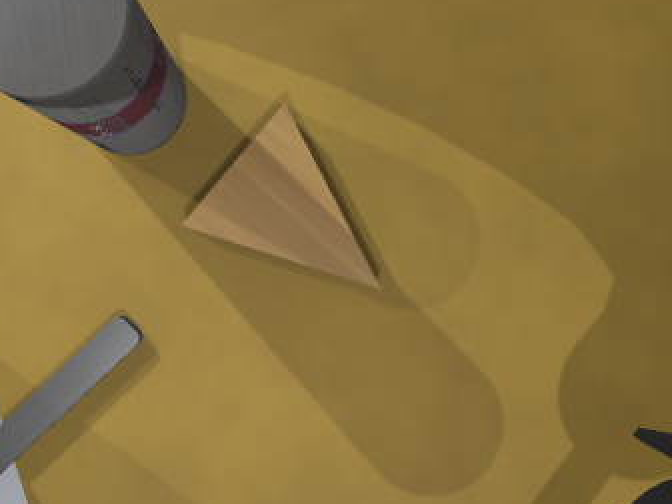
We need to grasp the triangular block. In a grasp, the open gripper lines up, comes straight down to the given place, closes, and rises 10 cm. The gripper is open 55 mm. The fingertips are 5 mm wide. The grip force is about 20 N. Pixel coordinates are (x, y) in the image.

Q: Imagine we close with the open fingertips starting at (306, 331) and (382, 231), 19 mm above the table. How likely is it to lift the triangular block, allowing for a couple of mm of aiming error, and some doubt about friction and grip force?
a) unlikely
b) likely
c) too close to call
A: c
